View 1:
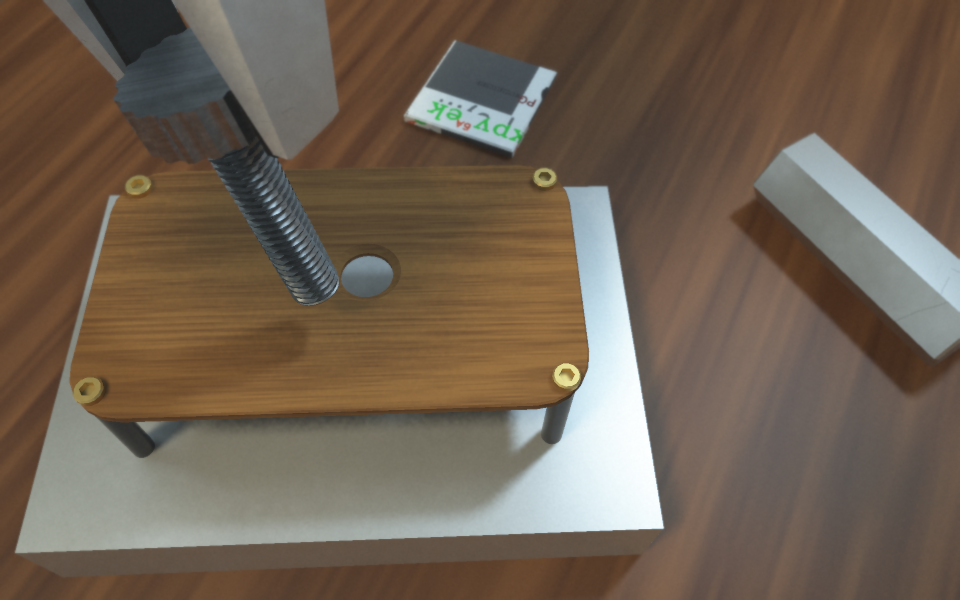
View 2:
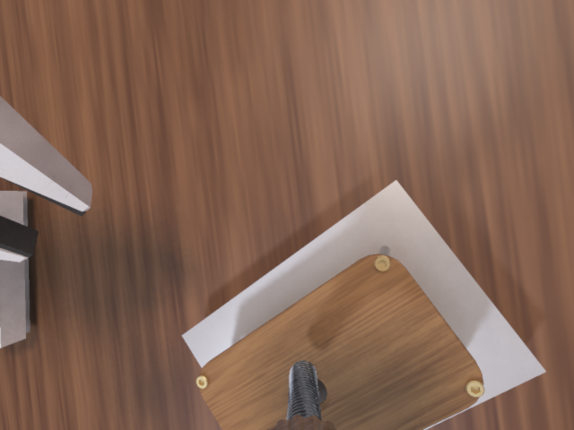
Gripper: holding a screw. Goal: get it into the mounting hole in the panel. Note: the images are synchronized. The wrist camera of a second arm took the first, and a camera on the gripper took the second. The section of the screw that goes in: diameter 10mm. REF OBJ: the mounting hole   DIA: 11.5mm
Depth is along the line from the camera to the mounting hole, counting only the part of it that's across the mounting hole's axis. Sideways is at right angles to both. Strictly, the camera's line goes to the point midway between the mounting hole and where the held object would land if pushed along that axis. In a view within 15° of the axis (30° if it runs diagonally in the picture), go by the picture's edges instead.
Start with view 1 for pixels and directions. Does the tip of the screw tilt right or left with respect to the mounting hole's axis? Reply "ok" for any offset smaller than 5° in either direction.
Right

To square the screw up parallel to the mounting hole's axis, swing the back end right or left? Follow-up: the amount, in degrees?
Right, 10°

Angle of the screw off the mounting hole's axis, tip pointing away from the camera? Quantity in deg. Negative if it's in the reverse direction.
-12

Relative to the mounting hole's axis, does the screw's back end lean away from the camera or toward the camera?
Away

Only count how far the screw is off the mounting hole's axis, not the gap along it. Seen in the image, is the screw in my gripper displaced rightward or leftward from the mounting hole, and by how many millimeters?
Leftward, 10.6 mm

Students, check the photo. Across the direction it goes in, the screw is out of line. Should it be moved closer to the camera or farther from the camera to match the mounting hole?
Farther

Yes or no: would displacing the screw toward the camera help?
No
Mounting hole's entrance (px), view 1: (366, 271)
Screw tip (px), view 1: (316, 287)
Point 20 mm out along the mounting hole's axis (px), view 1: (355, 215)
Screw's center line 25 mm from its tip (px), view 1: (264, 195)
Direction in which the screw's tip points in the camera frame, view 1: [0.20, 0.63, 0.75]
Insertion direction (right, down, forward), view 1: [-0.02, 0.53, 0.85]
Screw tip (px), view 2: (303, 373)
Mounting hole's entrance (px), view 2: (312, 392)
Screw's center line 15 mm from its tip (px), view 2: (303, 396)
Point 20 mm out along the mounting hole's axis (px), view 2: (298, 424)
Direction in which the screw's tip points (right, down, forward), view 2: [0.04, -0.04, 1.00]
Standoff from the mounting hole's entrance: 12.1 mm
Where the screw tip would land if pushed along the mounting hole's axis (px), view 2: (311, 358)
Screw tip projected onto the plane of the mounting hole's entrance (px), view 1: (325, 318)

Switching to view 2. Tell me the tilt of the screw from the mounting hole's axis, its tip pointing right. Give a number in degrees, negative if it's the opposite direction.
-14

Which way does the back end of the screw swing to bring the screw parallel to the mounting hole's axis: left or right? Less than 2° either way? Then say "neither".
Left
